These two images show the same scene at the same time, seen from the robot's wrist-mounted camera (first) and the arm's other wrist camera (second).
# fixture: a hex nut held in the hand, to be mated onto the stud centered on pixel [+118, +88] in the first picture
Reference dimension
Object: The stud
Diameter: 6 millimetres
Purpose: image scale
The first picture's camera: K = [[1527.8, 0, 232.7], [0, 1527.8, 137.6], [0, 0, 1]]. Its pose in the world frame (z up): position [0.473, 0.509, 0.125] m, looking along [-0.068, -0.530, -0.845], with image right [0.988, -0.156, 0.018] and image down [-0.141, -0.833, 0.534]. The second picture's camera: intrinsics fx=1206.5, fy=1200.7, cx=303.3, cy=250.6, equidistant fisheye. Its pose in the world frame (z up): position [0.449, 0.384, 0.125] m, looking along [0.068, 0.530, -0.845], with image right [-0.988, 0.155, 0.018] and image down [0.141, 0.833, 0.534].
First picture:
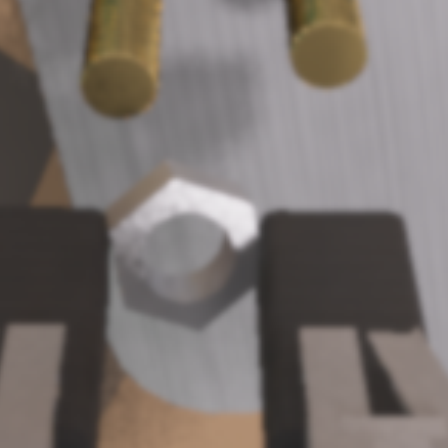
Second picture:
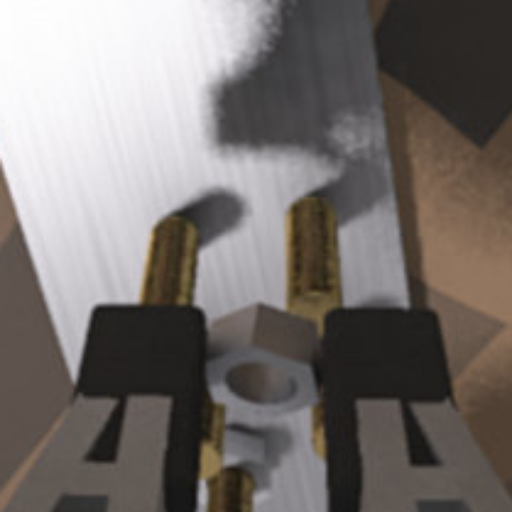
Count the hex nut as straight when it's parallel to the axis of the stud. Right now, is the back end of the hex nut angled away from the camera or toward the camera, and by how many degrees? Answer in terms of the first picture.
Toward the camera, 17 degrees

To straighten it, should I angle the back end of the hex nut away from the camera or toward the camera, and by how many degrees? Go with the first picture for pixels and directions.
Away from the camera, 17 degrees

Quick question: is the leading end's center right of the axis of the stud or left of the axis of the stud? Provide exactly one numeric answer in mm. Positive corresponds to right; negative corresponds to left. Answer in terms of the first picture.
4.9

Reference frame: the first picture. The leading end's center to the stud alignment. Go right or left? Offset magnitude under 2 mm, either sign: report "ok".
Left

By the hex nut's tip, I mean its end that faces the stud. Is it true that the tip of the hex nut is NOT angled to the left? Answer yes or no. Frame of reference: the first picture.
no

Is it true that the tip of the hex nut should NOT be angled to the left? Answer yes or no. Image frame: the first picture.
yes

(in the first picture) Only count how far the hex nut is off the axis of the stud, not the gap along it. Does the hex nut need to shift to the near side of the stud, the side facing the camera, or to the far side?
near

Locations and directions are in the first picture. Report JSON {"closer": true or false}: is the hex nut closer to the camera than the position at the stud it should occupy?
{"closer": false}
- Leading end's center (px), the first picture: (178, 232)
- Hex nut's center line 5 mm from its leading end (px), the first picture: (187, 256)
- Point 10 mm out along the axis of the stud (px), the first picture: (112, 161)
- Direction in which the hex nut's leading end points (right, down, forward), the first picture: [-0.16, -0.27, 0.95]
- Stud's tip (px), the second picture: (315, 317)
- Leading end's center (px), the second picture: (268, 338)
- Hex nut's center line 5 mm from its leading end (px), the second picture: (260, 383)
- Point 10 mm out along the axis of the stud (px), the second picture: (317, 379)
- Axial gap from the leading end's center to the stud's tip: 10.8 mm
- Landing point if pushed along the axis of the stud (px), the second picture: (269, 272)
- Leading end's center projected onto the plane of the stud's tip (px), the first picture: (180, 149)

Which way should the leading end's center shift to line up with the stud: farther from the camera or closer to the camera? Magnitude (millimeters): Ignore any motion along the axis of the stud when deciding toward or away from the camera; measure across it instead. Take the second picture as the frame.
5.5 mm farther

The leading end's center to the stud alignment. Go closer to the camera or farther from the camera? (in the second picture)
Farther

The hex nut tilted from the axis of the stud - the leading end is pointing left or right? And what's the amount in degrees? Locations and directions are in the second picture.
8° right
